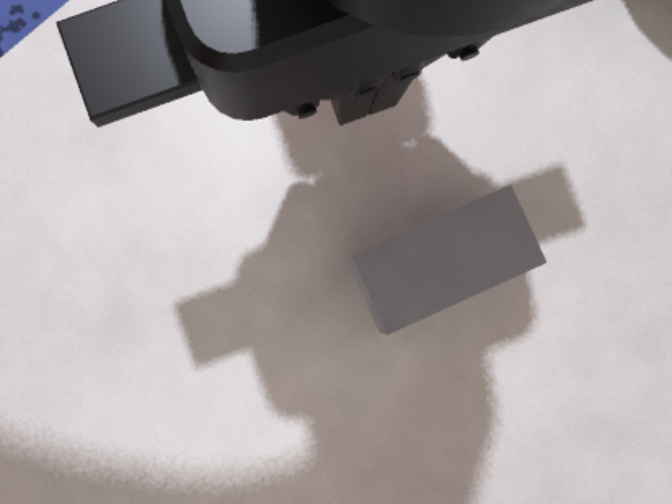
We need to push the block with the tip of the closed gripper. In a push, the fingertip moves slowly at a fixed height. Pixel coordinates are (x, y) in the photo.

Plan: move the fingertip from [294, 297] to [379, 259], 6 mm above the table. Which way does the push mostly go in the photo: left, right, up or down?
right

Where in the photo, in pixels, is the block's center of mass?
[442, 261]

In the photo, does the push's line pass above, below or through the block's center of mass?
Above it

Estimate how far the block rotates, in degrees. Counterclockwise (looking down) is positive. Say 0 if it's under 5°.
-10
